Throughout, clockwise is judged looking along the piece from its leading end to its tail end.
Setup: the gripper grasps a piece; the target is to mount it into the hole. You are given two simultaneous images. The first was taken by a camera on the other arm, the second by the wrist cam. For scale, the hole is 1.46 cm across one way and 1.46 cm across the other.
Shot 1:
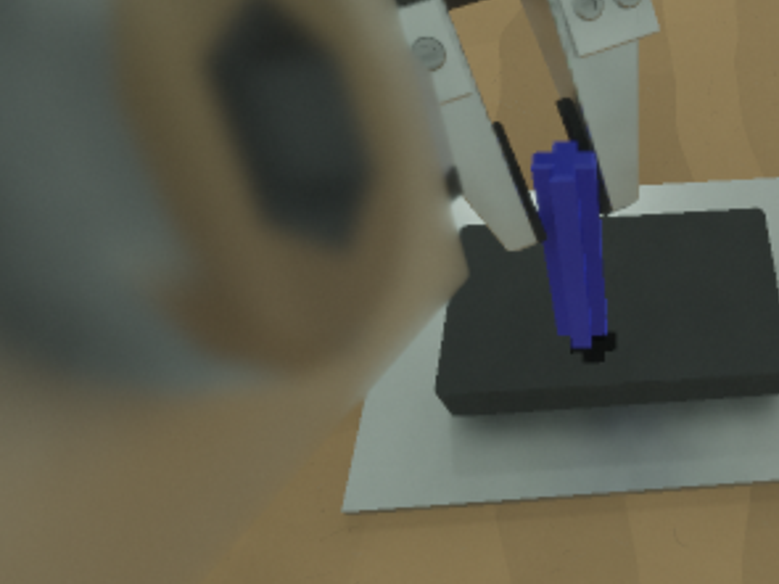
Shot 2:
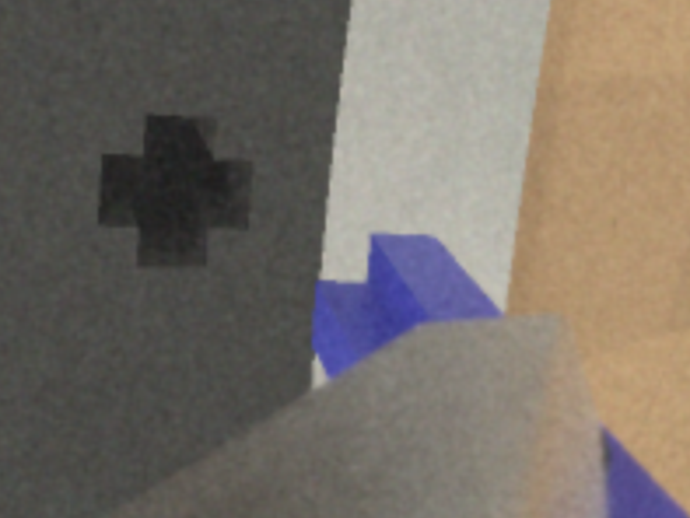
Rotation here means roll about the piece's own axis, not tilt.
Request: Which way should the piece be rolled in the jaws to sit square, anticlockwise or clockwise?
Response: Clockwise
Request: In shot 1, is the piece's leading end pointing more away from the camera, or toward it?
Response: Away
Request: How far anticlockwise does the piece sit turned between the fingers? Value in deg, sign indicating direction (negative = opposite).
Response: 23.9
